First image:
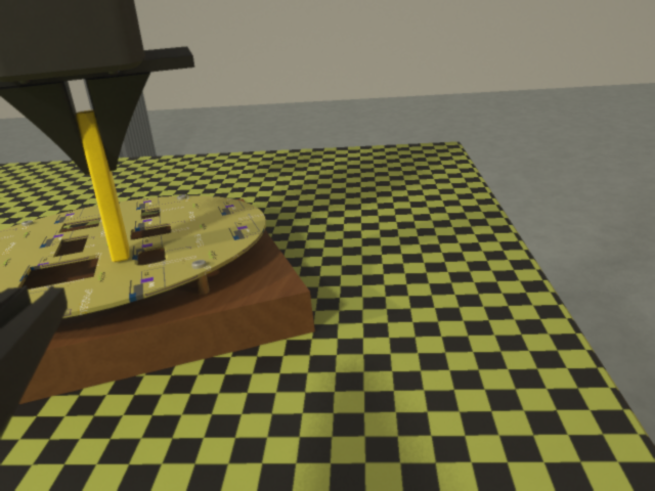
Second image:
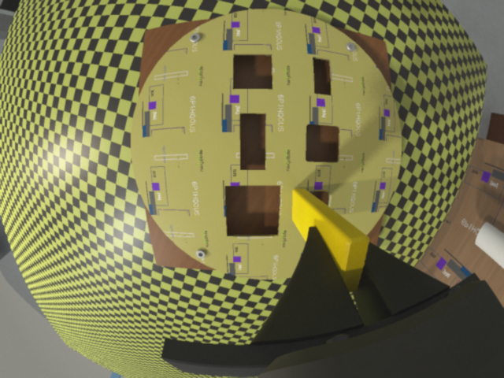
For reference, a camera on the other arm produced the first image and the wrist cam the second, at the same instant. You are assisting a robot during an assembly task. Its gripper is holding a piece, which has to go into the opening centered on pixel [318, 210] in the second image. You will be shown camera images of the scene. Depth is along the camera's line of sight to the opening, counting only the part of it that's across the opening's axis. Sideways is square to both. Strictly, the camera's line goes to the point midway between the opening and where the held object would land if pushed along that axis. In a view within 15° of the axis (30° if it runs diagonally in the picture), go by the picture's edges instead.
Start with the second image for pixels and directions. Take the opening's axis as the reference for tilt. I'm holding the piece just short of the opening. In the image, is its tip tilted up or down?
Down
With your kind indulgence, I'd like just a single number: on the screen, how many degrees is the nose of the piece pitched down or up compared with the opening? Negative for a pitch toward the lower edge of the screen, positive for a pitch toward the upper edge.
-2°
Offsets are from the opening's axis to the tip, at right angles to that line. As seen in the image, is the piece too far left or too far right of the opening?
Too far left
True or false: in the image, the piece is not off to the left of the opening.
False
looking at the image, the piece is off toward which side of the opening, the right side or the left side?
the left side
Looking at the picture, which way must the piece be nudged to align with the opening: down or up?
Down
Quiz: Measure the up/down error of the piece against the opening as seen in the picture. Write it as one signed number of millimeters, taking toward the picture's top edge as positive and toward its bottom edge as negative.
+5 mm
